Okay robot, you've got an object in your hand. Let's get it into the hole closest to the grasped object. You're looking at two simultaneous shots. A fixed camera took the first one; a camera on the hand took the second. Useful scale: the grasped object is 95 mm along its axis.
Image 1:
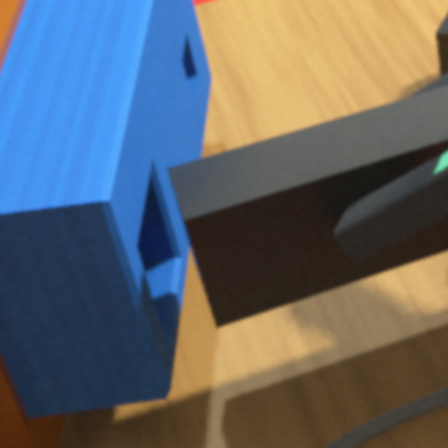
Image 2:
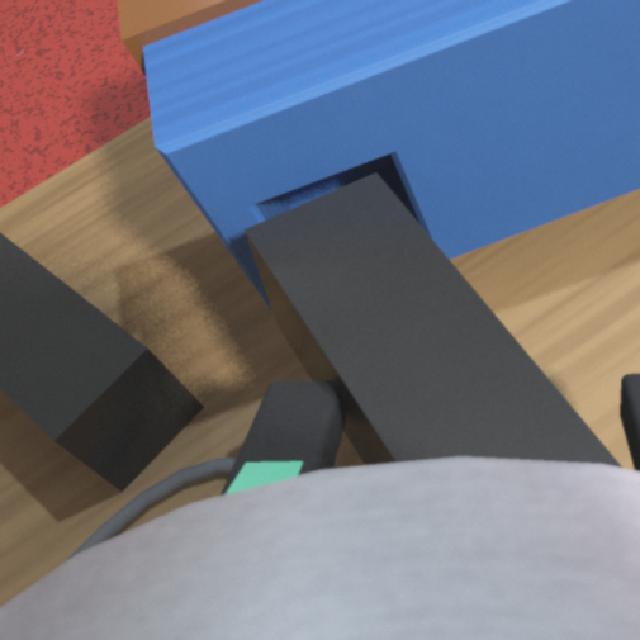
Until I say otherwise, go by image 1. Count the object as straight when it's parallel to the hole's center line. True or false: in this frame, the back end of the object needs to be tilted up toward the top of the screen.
False
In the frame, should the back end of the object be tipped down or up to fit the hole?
down
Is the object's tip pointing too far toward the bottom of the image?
Yes
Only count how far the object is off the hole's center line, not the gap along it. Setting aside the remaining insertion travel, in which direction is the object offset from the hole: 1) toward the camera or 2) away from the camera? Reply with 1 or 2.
1
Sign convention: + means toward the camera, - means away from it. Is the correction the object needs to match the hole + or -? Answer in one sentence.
The correction is -.
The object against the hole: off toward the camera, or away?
toward the camera
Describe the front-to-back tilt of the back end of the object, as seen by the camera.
Leaning away from the camera
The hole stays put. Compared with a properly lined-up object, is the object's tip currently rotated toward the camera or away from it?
The tip is rotated 12° toward the camera.
